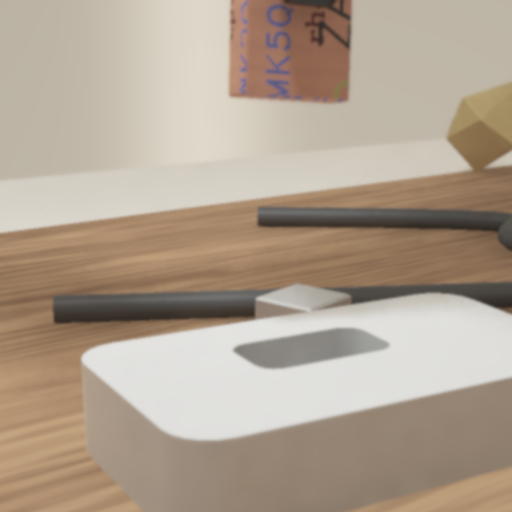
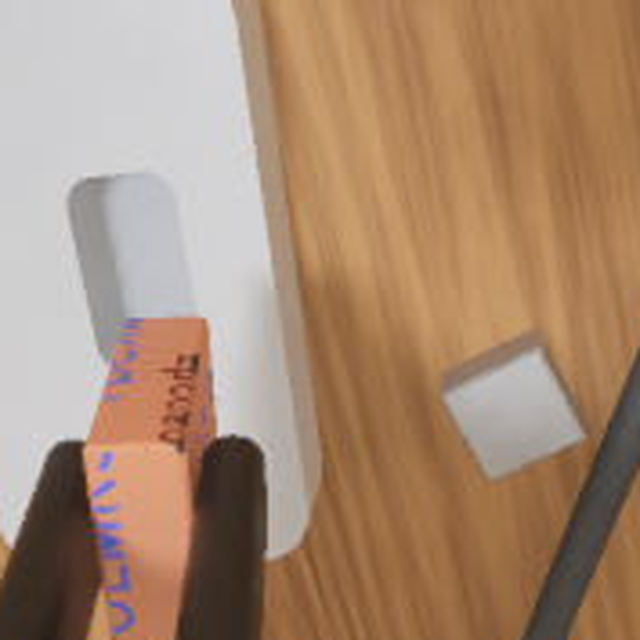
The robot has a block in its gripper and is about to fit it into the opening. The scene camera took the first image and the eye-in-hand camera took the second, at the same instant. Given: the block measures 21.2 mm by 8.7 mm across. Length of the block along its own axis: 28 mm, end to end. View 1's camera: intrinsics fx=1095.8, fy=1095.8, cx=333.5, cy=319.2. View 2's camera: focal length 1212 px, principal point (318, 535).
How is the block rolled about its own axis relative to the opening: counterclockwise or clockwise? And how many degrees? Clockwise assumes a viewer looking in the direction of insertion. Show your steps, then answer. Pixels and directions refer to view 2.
Across its leading end, its midline runs from (139, 408) to (211, 406)
Matched to the opening, that would run from (139, 411) to (210, 403)
So it's rolled about 6° clockwise
Answer: 6° clockwise

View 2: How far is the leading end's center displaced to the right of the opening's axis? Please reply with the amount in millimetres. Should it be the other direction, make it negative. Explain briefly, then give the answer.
Leading end at (175, 407), opening at (135, 276)
Gap along the axis ≈ 43.2 mm
Pushed straight in, it lands at (248, 291)
Its miss has a component of 112.4 px right
Scale that way ≈ 7.01 px/mm
Offset = 112.4 / 7.01 = 16.0 mm
Answer: 16.0

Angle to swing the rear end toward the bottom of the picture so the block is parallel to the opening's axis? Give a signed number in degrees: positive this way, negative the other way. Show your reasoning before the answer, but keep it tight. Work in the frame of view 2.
Leading end at (175, 407)
20 mm back along its center line: (155, 503)
If it were straight, that would be at (125, 487)
The difference has a component of 15.6 px toward the bottom of the picture
At about 9.59 px/mm, that's 15.6 / 9.59 = 1.6 mm
Its rear end leans asin(1.6 / 20) = 5° that way, so its leading end points toward the top of the picture
Answer: -5

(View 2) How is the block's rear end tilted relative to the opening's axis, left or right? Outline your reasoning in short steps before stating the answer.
Leading end at (175, 407)
20 mm back along its center line: (155, 503)
If it were straight, that would be at (125, 487)
The difference has a component of 28.9 px right
At about 10.38 px/mm, that's 28.9 / 10.38 = 2.8 mm
Its rear end leans asin(2.8 / 20) = 8° that way, so its leading end points left
Answer: Right
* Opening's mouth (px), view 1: (312, 347)
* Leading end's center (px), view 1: (288, 99)
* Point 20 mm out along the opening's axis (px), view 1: (313, 240)
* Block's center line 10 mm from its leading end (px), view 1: (290, 44)
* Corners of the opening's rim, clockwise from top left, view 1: (224, 346), (353, 324), (399, 347), (265, 372)
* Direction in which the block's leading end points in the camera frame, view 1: [-0.03, 0.99, 0.14]
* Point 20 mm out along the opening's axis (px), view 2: (93, 320)
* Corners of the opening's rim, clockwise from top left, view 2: (60, 180), (170, 168), (206, 366), (103, 374)
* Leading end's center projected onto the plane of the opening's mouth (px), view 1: (287, 321)
